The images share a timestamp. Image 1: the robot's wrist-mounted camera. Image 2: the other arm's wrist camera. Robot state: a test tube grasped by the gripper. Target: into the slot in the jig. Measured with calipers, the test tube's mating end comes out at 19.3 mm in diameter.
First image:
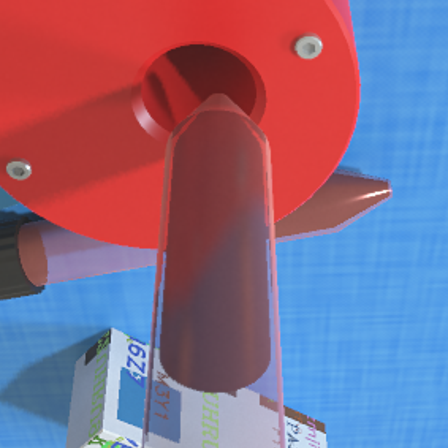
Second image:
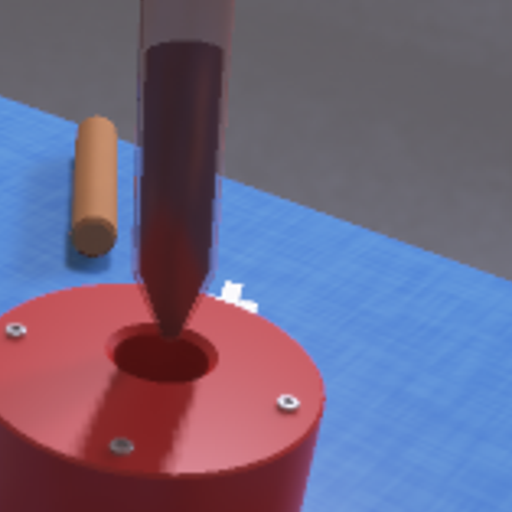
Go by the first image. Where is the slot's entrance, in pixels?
(198, 100)
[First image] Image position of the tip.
(218, 103)
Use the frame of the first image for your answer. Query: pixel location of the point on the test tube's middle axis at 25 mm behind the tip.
(217, 180)
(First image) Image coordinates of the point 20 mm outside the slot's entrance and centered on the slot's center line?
(197, 167)
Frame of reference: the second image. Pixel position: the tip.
(170, 336)
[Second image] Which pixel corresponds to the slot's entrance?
(161, 352)
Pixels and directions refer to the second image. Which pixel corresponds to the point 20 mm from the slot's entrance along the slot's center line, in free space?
(172, 277)
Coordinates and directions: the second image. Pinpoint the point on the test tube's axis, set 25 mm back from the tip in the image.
(175, 239)
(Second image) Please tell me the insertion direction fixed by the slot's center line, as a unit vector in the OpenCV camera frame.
[-0.03, 0.79, 0.61]
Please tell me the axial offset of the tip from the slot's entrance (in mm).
2.1
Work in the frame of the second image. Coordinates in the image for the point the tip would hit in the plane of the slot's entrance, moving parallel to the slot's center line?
(169, 344)
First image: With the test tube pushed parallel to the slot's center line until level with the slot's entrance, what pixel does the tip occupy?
(218, 97)
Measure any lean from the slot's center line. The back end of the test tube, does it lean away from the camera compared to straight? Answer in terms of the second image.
Yes
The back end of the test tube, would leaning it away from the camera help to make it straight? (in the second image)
No
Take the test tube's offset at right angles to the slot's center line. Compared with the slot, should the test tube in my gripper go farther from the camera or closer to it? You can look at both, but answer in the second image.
It should go closer to the camera.
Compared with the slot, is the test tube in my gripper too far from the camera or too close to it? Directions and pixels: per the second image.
It's too far from the camera.
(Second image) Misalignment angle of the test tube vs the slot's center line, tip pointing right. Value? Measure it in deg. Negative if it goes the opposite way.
5
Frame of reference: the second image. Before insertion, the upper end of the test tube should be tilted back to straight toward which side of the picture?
Right
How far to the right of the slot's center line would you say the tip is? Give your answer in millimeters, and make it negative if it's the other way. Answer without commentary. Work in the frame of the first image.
3.9
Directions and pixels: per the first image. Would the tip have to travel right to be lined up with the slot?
no
